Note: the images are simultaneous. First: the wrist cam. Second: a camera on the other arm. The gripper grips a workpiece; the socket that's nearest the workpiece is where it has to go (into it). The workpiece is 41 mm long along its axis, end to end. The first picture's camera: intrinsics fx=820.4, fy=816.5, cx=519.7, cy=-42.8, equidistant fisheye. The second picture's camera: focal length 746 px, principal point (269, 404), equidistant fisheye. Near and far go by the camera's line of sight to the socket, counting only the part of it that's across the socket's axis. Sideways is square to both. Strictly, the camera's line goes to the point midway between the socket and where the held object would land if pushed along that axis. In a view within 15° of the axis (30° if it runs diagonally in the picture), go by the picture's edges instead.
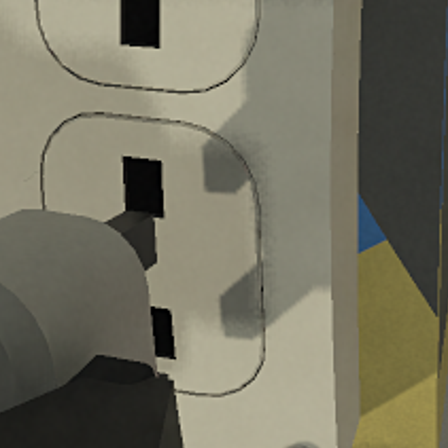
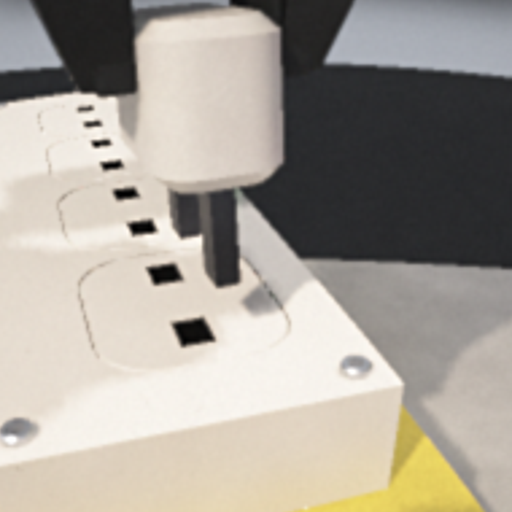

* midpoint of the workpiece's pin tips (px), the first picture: (149, 316)
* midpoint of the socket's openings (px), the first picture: (147, 262)
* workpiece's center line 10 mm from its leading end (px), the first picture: (115, 345)
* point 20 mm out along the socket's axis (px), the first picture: (83, 321)
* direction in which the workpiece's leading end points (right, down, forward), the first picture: [0.00, 0.04, 1.00]
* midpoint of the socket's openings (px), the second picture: (177, 300)
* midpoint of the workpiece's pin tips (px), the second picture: (203, 254)
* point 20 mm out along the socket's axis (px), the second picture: (172, 194)
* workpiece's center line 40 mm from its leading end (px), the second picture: (185, 14)
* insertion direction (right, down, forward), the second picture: [-0.01, 0.80, 0.60]
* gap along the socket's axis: 9.8 mm
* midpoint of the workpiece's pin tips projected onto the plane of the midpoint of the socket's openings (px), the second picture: (205, 305)
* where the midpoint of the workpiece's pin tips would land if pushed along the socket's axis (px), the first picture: (176, 287)
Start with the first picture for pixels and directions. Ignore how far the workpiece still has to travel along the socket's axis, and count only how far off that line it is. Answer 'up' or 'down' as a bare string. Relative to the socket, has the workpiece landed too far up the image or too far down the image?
down
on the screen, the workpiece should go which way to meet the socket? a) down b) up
b
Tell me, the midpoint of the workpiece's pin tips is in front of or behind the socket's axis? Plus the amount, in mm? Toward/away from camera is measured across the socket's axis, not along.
in front, 0.5 mm
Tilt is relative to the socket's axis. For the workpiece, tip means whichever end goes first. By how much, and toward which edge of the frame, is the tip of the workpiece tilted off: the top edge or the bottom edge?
3° toward the bottom edge
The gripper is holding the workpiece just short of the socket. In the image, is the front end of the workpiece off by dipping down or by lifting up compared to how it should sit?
down
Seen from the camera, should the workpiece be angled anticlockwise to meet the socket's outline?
No
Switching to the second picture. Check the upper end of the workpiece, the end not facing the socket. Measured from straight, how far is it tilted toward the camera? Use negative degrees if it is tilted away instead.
-3°
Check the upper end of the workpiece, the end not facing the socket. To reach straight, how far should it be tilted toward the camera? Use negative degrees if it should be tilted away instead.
3°
